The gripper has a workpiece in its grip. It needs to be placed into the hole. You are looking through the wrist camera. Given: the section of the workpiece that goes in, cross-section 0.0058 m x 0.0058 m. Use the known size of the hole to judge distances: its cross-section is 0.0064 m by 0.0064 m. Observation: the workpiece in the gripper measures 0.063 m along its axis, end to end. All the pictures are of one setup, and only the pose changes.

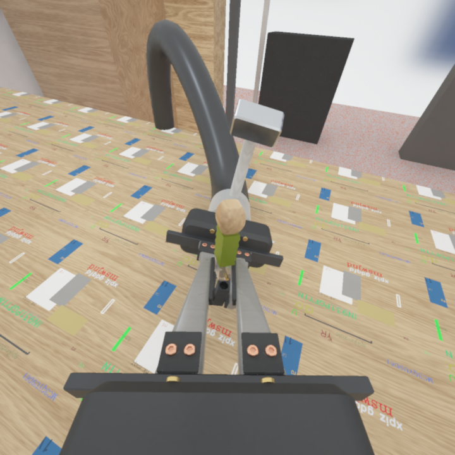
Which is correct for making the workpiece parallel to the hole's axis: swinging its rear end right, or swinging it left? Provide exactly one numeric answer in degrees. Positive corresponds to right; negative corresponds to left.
8
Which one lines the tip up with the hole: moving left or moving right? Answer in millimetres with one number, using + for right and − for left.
3.8
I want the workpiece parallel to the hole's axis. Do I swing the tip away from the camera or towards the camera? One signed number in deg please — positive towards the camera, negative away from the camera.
-3
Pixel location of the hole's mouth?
(223, 285)
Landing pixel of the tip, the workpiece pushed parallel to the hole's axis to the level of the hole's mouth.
(219, 283)

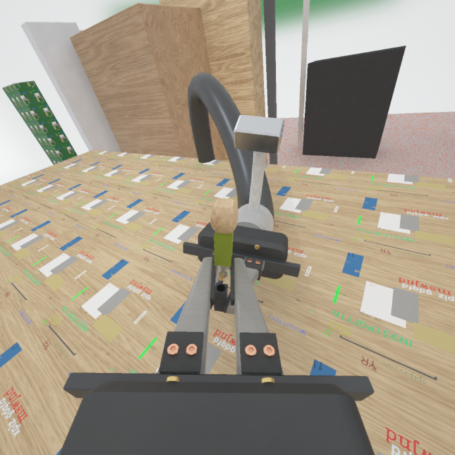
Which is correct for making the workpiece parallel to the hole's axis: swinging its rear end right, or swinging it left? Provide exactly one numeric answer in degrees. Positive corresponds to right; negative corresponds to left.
0
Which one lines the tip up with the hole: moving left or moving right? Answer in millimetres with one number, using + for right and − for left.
-1.3
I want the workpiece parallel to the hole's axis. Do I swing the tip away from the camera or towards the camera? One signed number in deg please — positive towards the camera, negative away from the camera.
0
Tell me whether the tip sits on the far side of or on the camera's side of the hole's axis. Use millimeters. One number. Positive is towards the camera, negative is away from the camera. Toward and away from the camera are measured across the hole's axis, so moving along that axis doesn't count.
-2.0
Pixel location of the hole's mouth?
(221, 288)
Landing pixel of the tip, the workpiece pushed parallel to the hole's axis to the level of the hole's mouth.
(222, 285)

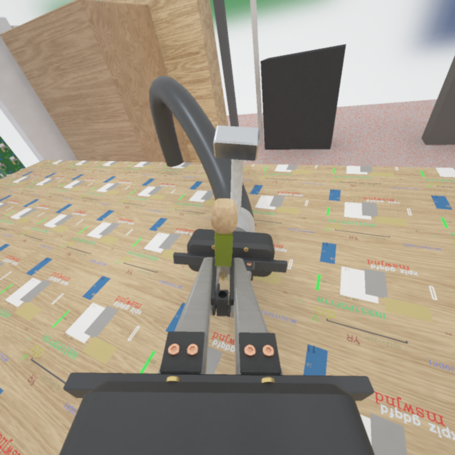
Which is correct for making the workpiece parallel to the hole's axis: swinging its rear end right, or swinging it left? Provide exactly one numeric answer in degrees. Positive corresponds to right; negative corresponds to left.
0
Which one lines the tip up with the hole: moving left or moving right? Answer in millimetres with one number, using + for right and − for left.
0.0
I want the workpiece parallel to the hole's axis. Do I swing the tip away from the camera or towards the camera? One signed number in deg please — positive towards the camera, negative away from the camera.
0
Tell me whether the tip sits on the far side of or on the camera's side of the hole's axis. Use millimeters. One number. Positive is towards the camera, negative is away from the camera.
0.0
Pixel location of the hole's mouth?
(222, 294)
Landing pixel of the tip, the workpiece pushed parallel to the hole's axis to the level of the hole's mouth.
(222, 294)

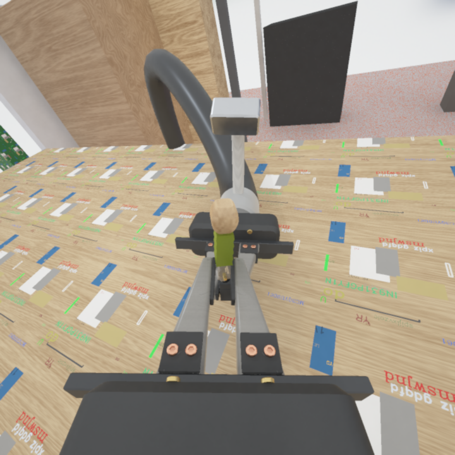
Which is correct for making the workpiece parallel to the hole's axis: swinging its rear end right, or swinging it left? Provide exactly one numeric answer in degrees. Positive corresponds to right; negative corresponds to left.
-3
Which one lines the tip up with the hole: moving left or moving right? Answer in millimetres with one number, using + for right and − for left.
1.9
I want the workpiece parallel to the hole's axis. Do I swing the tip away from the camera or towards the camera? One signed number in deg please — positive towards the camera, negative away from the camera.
-4
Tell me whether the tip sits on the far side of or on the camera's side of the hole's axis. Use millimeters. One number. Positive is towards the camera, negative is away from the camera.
3.2
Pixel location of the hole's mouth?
(225, 279)
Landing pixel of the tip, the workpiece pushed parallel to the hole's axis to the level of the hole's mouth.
(223, 282)

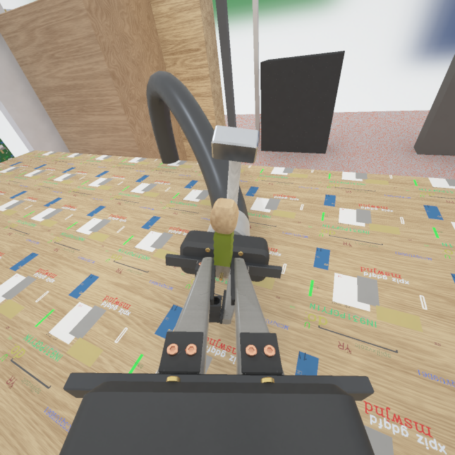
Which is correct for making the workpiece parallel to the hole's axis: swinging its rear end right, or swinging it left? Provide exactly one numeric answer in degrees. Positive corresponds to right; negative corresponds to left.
3
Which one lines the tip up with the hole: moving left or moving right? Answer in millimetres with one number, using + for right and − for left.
-4.1
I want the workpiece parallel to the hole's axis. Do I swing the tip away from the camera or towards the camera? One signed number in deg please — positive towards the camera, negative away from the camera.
0
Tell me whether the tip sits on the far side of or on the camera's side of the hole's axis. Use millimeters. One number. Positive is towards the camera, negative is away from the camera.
-6.4
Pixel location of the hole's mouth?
(215, 300)
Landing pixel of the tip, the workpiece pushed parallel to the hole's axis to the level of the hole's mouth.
(221, 293)

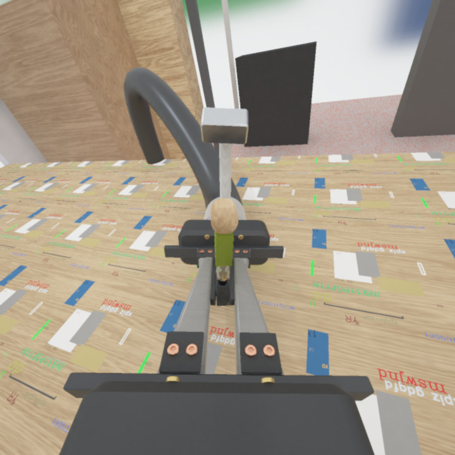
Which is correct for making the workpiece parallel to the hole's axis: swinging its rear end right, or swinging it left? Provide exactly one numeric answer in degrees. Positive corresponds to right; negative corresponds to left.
0
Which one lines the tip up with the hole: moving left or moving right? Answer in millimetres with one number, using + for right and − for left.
0.0
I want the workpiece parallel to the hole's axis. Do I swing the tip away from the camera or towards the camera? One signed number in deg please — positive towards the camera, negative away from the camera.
0
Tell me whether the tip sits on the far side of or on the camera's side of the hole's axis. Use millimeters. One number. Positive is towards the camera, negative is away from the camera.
0.1
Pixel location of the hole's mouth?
(222, 281)
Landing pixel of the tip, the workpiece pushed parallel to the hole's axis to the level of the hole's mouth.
(222, 282)

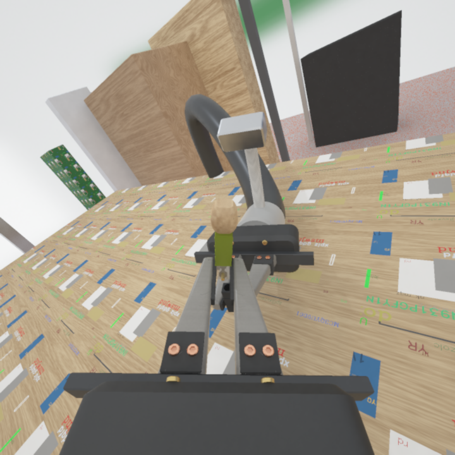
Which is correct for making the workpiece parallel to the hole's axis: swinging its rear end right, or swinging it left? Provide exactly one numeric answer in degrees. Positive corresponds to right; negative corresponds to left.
-12
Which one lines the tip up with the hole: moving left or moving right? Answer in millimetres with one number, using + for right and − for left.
1.4
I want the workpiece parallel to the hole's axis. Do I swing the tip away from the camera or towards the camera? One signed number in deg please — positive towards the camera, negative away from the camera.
7
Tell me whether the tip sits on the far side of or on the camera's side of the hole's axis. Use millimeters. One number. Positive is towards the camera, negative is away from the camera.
-2.7
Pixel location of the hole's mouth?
(228, 287)
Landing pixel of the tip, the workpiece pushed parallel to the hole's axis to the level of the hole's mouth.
(225, 285)

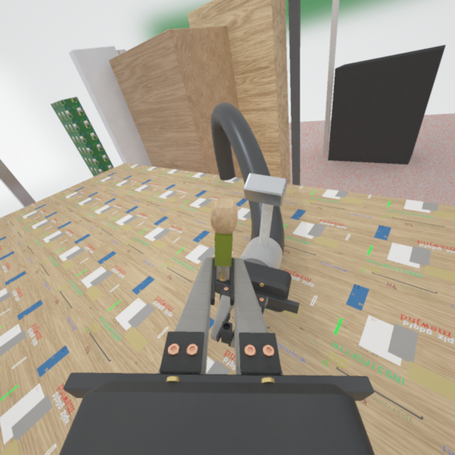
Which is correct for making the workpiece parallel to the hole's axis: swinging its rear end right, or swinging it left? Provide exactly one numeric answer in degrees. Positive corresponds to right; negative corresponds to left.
-2
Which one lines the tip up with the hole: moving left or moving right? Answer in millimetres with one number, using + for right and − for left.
1.2
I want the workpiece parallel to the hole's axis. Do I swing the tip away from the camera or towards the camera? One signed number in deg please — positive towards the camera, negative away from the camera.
1
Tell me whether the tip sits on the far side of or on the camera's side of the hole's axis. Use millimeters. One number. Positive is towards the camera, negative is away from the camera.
-1.1
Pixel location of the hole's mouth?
(226, 326)
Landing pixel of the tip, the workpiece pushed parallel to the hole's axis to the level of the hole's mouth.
(225, 325)
